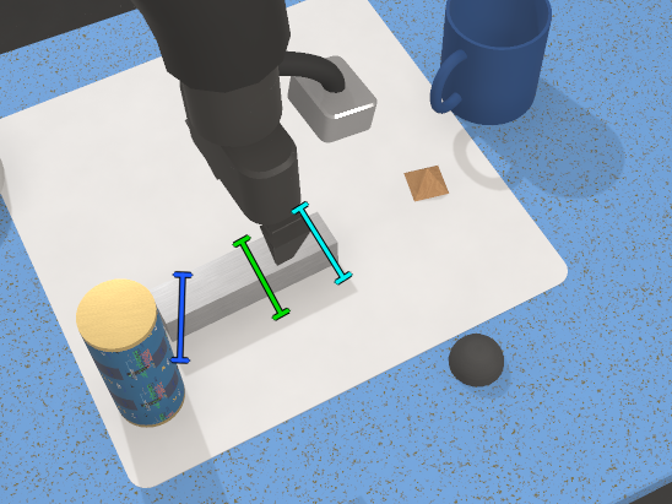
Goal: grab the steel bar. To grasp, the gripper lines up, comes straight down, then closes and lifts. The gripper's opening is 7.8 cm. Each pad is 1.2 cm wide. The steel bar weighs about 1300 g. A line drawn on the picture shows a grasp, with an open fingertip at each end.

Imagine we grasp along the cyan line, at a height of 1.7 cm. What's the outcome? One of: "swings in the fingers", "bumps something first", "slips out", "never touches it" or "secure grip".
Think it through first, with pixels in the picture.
Open fingertips: [299, 208] and [343, 278]
Way in: clear.
The fingers overlap it by 1.5 cm from their tips.
Width at the pads: 3.4 cm
Once gripped, the pads press on it head-on.
Weight: about 1300 g
Center of mass: [246, 275], 6.8 cm horizontally from the middle of where it's gripped
That's more twist than the pads can resist.
Answer: swings in the fingers
